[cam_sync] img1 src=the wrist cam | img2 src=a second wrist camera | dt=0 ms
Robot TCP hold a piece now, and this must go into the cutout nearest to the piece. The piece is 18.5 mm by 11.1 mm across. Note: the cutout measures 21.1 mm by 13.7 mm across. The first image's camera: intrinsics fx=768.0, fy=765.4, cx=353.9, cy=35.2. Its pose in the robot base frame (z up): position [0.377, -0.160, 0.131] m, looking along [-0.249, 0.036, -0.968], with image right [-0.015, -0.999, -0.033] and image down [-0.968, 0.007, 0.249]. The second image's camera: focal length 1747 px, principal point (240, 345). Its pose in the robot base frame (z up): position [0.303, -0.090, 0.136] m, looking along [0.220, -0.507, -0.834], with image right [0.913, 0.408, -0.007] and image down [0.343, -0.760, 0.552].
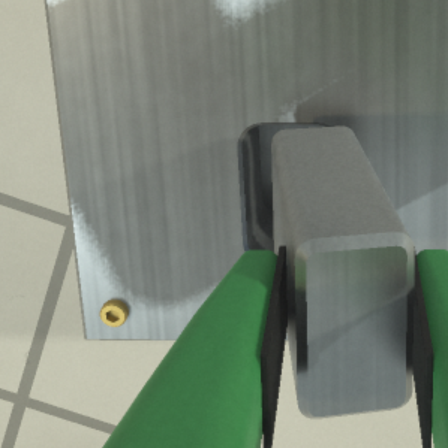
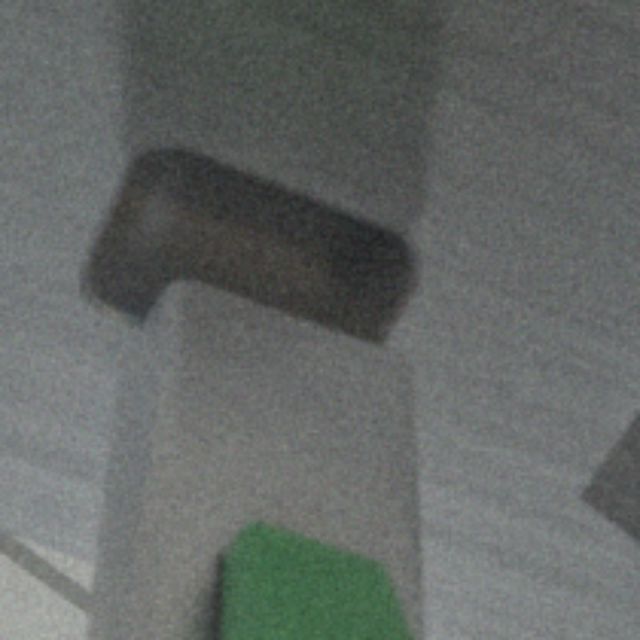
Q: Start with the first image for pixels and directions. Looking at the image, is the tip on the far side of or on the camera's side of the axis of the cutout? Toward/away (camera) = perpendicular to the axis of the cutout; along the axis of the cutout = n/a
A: Camera's side
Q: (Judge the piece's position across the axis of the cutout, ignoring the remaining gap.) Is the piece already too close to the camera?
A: Yes
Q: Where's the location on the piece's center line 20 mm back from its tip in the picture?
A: (335, 262)
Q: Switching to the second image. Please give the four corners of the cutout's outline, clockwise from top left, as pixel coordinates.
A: (147, 138), (430, 251), (343, 399), (72, 298)
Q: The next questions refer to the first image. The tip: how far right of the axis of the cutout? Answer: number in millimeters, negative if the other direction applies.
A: +3
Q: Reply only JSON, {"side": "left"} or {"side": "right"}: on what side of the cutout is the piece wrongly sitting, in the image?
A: {"side": "right"}
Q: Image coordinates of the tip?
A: (313, 191)
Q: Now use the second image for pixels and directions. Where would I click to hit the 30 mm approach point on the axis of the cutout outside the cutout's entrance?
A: (248, 557)
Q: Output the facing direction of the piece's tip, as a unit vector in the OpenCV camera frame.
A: [0.04, -0.71, 0.70]
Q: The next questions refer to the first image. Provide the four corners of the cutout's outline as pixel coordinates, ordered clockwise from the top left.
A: (240, 126), (339, 126), (342, 263), (247, 263)
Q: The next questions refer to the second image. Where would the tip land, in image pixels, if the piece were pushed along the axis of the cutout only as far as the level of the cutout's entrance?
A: (266, 327)
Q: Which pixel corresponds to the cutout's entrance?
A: (249, 275)
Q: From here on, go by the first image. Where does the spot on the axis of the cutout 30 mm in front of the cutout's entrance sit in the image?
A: (259, 328)
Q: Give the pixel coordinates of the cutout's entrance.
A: (292, 196)
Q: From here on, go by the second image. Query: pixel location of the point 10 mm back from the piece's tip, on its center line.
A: (262, 471)
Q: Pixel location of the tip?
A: (266, 360)
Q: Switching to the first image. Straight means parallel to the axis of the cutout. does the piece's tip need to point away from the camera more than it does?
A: no
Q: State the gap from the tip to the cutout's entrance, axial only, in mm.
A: 4
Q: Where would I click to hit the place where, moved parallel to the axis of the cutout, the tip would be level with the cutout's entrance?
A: (316, 177)
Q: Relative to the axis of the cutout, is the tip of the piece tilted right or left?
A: Left
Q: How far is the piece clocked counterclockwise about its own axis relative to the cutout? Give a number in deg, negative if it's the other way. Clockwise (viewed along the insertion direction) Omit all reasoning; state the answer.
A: -1
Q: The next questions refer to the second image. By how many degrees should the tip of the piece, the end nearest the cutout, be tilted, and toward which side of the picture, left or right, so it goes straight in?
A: 2° to the left
